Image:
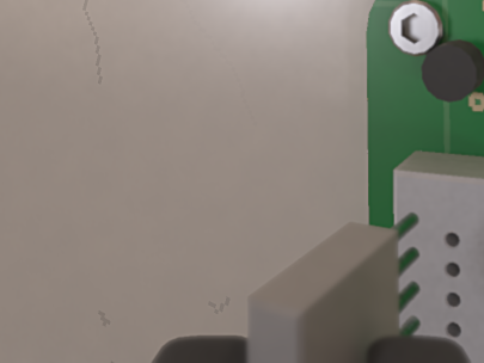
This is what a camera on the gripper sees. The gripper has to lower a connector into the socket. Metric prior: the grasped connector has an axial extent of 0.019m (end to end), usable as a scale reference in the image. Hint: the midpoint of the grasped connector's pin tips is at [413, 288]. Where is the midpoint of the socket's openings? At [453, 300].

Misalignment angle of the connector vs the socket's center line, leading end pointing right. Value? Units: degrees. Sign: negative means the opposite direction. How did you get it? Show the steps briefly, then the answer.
Leading end at [413, 288]
10 mm back along its center line: [352, 353]
If it were straight, that would be at [367, 353]
The difference has a component of 16.1 px left
At about 15.25 px/mm, that's 16.1 / 15.25 = 1.1 mm
Its rear end leans asin(1.1 / 10) = 6° that way, so its leading end points right
Answer: 6
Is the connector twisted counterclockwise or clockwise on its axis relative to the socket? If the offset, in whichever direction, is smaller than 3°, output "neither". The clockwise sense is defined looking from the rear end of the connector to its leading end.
neither
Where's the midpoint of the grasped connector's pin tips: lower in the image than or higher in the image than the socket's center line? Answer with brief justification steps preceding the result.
Leading end at [413, 288], socket at [453, 300]
Gap along the axis ≈ 10.4 mm
Pushed straight in, it lands at [448, 239]
Its miss has a component of 60.4 px up in the image
Scale that way ≈ 11.8 px/mm
Offset = 60.4 / 11.8 = 5.1 mm
Answer: Higher
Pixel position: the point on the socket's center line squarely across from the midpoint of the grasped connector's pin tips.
[419, 359]
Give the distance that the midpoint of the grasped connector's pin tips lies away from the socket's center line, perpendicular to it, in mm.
5.1
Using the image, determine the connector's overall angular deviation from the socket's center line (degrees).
6
